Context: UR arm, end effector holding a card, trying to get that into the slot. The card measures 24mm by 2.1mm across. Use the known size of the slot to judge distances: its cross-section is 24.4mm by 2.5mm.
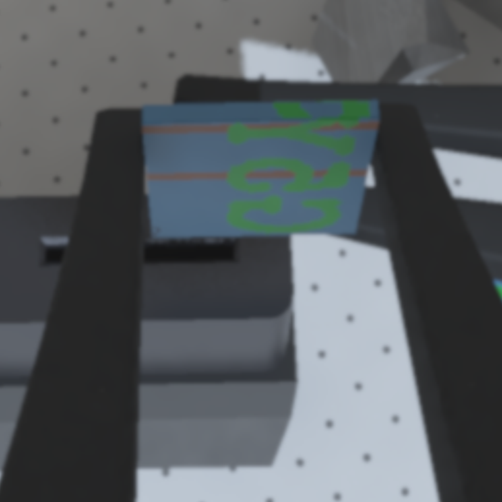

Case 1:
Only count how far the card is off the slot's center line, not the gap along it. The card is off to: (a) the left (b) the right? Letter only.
b
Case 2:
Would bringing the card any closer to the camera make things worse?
Yes
